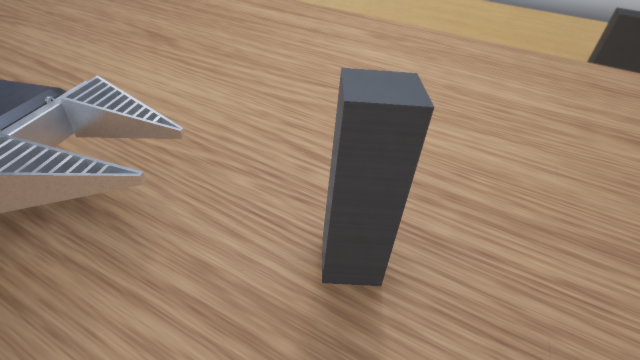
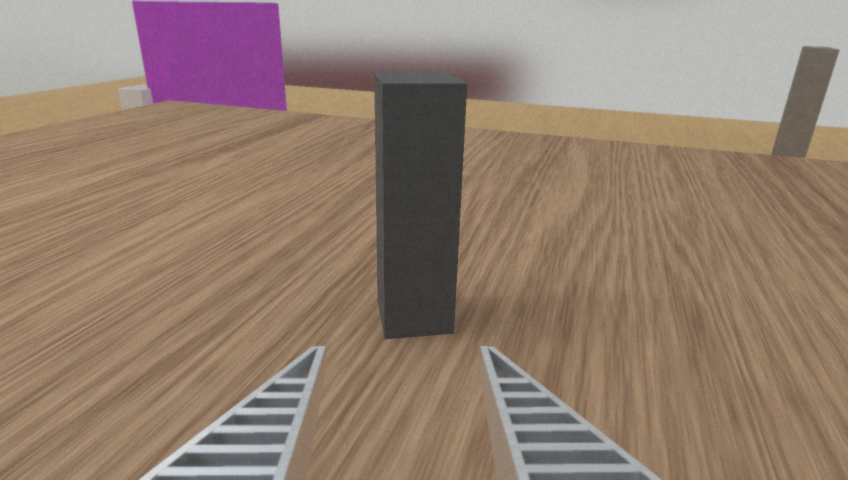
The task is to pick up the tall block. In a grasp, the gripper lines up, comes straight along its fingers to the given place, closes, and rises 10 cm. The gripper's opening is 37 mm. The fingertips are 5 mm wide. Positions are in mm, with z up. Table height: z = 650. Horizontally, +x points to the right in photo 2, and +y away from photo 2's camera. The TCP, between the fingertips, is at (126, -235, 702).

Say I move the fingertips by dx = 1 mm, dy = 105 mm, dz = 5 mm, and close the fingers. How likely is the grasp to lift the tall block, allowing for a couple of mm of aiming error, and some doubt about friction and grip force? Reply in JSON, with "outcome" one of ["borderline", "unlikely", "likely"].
{"outcome": "borderline"}

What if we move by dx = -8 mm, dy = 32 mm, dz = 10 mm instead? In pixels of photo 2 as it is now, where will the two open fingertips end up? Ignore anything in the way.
(314, 258) and (443, 259)
